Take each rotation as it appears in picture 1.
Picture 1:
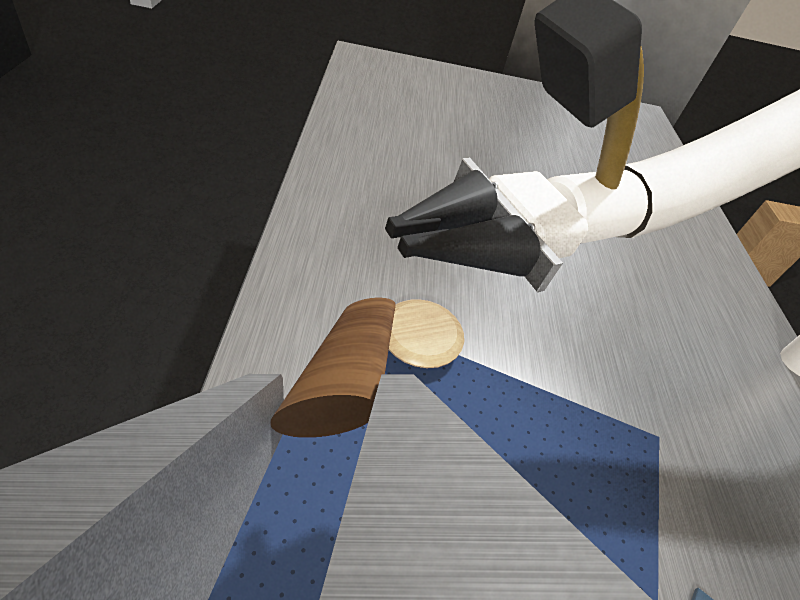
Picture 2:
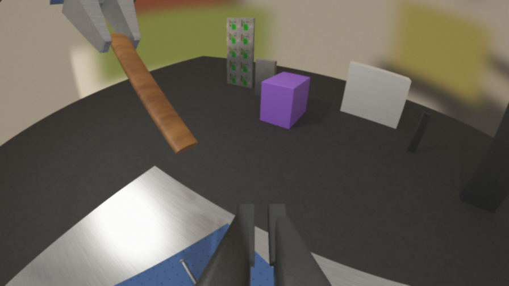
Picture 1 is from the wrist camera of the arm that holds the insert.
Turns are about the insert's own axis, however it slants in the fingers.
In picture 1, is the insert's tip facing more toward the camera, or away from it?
Away
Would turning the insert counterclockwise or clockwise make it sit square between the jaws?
Clockwise
